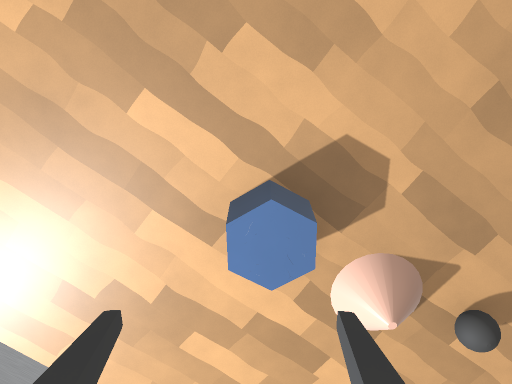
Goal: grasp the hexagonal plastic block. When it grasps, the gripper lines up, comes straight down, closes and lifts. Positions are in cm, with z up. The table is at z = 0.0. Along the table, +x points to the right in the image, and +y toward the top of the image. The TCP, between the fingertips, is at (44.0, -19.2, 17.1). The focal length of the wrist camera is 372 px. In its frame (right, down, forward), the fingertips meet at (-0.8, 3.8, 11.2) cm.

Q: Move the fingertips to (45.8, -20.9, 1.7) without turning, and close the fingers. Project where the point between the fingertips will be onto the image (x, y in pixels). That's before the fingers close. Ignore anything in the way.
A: (270, 192)

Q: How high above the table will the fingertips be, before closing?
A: 1.7 cm

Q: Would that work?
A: No.

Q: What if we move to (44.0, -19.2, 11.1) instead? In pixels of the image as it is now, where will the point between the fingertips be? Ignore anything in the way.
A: (238, 230)

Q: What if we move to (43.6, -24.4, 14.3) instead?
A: (226, 375)
